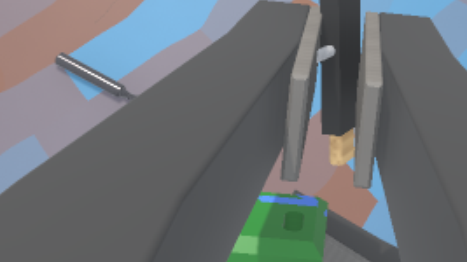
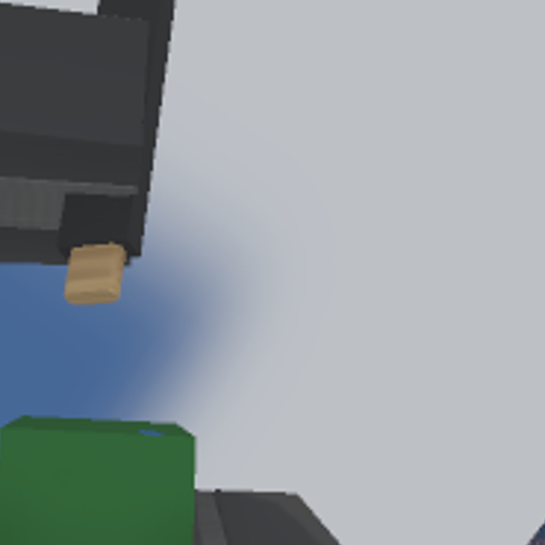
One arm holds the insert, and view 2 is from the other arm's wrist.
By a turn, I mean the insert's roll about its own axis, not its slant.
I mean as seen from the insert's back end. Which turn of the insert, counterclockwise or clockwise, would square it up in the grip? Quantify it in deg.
counterclockwise, 26°
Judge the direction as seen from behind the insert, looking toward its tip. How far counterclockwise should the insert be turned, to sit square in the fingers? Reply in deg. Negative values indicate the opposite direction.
26
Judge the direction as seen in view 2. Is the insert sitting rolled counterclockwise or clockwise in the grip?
counterclockwise
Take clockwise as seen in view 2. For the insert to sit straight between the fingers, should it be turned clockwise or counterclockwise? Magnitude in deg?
clockwise, 26°
